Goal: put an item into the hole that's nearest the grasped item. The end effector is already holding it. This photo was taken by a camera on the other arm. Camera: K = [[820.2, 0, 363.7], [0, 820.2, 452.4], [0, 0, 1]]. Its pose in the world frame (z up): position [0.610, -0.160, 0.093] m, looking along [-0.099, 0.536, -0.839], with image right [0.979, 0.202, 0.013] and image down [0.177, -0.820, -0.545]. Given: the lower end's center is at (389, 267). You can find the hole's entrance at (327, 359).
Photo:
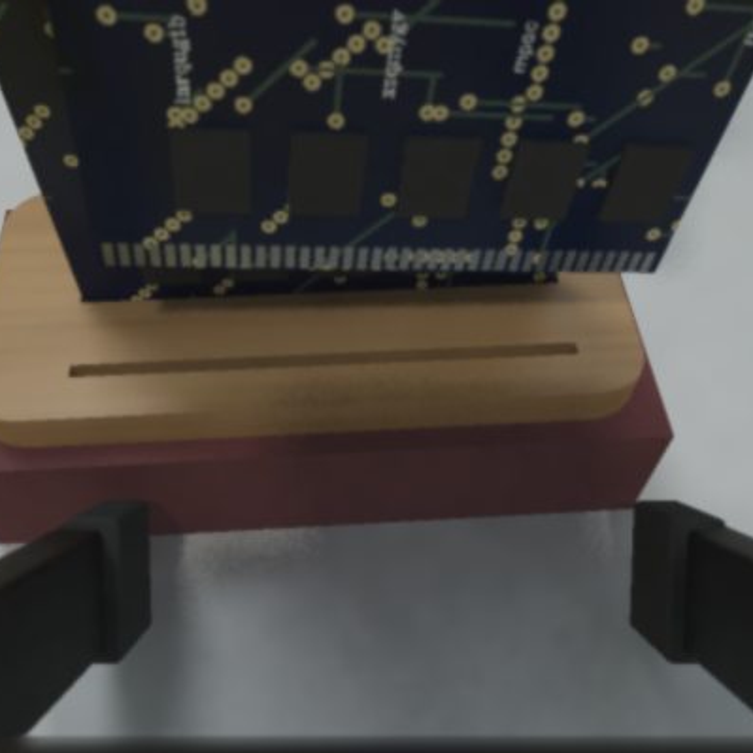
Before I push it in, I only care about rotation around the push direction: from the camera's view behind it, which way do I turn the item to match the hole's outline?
Clockwise
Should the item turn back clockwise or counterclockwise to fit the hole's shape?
clockwise
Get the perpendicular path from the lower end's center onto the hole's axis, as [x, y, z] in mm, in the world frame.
[-8.6, -4.1, 0.0]
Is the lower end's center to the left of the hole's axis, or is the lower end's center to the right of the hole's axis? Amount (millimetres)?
Right, 9 mm
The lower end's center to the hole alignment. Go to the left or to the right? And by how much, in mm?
Left, 9 mm
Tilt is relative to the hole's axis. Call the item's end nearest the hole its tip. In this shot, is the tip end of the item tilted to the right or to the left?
It's tilted to the left.
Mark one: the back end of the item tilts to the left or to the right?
right
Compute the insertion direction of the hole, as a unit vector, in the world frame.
[0.00, 0.00, -1.00]
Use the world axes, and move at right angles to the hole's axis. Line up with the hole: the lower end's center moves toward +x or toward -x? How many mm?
-x, 9 mm
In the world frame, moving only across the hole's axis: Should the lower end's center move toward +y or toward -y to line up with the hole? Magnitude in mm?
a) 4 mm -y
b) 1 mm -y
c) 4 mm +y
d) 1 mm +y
a
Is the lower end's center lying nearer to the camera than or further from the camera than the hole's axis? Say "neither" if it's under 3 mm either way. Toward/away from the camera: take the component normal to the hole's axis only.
neither
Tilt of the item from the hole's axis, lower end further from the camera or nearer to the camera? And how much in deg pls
Nearer, 4°
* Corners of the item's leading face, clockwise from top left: (112, 259), (639, 266), (643, 274), (111, 267)
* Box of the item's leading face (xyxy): [111, 259, 643, 274]
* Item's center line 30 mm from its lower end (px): (423, 59)
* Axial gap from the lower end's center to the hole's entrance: 18 mm
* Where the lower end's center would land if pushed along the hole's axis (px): (384, 349)
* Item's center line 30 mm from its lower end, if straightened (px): (399, 69)
